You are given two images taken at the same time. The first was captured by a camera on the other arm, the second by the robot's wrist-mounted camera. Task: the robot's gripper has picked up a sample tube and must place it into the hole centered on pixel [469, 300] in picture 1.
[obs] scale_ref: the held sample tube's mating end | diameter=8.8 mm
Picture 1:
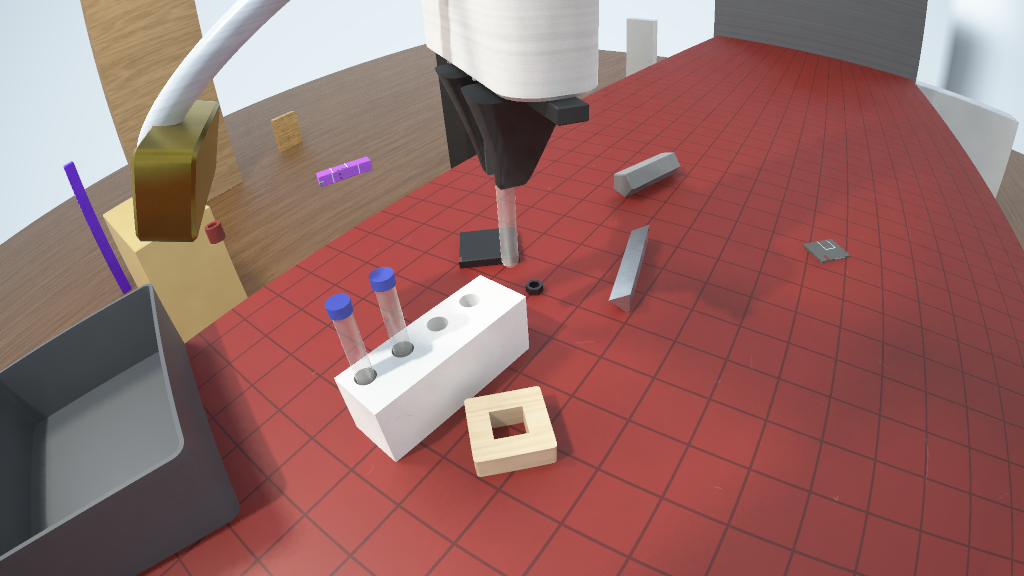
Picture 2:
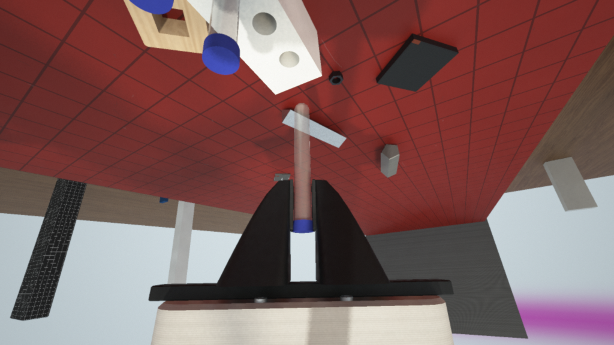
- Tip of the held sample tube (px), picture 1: (510, 265)
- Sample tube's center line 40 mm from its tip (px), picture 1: (505, 197)
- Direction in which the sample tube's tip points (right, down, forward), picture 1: [0.05, 0.77, 0.64]
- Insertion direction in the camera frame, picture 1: [0.07, 0.79, 0.60]
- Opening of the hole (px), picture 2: (289, 59)
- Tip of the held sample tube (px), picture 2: (301, 104)
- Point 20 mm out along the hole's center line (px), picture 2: (290, 90)
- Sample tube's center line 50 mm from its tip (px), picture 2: (302, 181)
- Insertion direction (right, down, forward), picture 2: [-0.07, -0.93, 0.36]
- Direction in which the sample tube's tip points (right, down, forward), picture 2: [-0.02, -0.93, 0.37]
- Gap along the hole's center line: 9.3 mm
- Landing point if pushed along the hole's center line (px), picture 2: (300, 92)
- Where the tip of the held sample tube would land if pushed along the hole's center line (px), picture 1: (511, 280)
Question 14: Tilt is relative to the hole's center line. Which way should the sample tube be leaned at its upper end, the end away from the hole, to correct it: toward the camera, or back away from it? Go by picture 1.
Back away from it
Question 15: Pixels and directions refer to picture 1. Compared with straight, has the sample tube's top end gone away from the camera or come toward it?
Toward
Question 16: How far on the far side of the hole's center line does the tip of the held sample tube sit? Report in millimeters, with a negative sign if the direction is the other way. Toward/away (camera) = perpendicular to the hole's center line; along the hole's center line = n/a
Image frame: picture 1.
12.7
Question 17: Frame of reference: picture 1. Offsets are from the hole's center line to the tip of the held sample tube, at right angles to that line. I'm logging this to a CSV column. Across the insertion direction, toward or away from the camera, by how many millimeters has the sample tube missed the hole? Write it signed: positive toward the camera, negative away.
-12.7
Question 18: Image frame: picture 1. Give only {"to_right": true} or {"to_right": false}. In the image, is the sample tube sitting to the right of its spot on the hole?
{"to_right": true}
